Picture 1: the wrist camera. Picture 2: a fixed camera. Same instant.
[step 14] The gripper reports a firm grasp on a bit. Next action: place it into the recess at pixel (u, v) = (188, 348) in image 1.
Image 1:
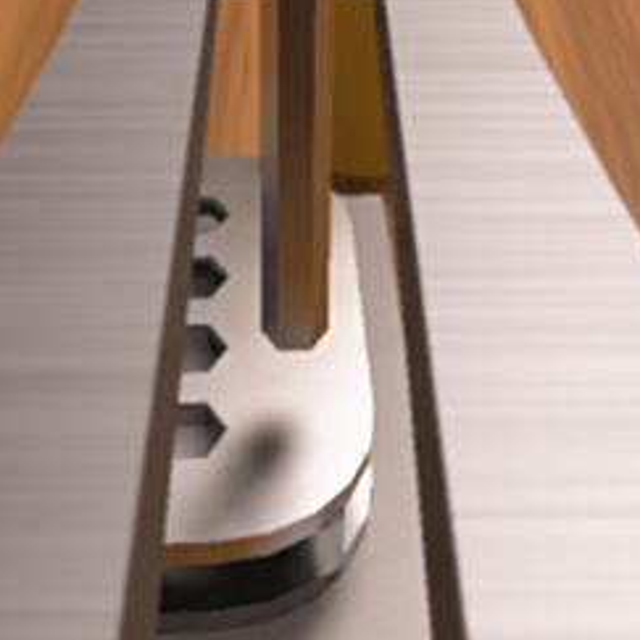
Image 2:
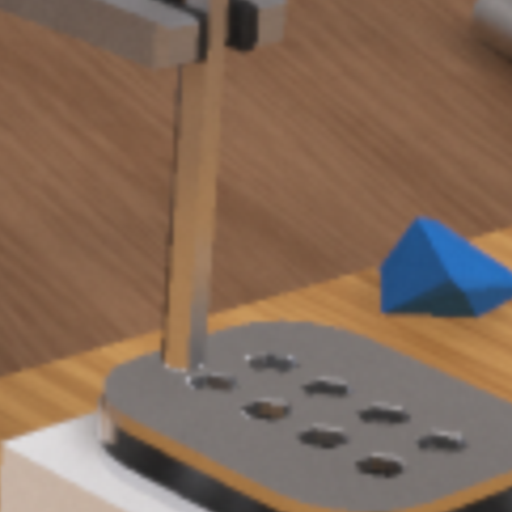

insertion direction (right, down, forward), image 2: [-0.05, 0.96, 0.28]
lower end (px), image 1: (294,333)
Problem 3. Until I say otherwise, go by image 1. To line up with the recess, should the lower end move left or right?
left
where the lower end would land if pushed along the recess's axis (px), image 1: (294,394)
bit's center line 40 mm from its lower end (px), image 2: (199,79)
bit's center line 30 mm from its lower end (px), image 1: (296,38)
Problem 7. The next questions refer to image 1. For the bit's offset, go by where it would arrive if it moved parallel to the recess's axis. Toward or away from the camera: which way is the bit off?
Toward the camera
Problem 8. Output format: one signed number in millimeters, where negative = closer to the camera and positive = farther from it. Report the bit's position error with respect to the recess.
-7
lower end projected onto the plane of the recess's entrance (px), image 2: (179,410)
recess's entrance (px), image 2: (266,408)
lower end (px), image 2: (182,363)
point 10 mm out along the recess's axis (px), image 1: (186,260)
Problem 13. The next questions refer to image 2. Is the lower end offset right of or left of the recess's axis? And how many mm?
left, 12 mm
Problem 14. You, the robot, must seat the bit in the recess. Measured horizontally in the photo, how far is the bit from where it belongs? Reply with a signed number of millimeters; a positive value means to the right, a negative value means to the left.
-12 mm
